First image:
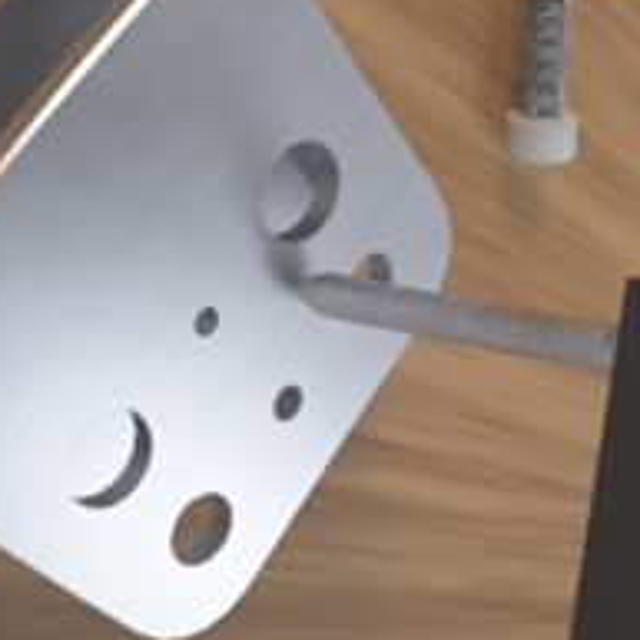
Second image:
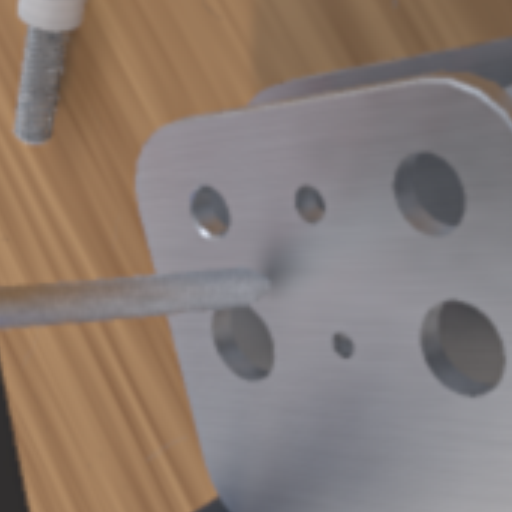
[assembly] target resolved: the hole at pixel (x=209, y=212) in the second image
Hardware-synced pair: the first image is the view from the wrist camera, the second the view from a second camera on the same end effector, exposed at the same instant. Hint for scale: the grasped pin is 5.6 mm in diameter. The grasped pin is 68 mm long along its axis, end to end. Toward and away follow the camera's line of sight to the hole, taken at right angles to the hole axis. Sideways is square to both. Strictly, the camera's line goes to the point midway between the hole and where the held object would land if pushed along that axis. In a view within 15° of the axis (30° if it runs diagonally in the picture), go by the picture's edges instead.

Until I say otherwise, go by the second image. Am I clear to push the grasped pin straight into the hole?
Not yet. Swing the grasped pin's back end 18° down in the image and 13° closer to the camera, pivoting on its tip. Move the grasped pin 12.7 mm up in the image and 5.2 mm farther from the camera. Then guide it straight in.
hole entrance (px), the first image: [372, 281]
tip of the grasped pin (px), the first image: [300, 288]
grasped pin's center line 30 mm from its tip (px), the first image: [533, 334]
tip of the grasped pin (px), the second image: [265, 284]
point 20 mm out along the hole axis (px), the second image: [104, 257]
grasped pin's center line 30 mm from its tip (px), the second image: [62, 303]
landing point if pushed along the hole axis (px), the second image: [268, 283]
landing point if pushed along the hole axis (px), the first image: [297, 287]

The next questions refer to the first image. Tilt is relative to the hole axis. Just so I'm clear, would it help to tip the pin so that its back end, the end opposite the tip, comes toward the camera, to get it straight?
Yes

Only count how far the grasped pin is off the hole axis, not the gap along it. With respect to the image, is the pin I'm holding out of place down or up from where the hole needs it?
down

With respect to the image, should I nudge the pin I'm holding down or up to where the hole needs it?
up

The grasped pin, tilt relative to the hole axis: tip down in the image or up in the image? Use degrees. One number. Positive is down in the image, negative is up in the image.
11

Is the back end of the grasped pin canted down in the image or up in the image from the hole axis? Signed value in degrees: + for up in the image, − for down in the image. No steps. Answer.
11
